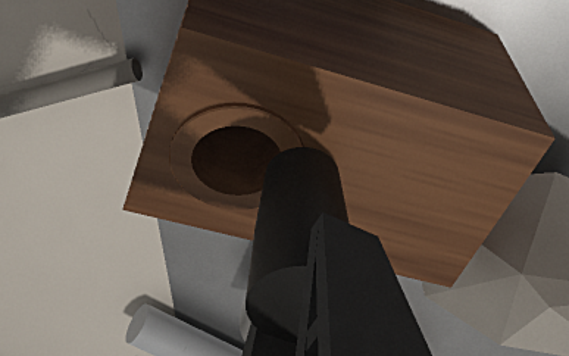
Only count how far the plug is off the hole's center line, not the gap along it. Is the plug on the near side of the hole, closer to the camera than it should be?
No
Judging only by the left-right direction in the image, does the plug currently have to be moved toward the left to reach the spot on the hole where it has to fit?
Yes
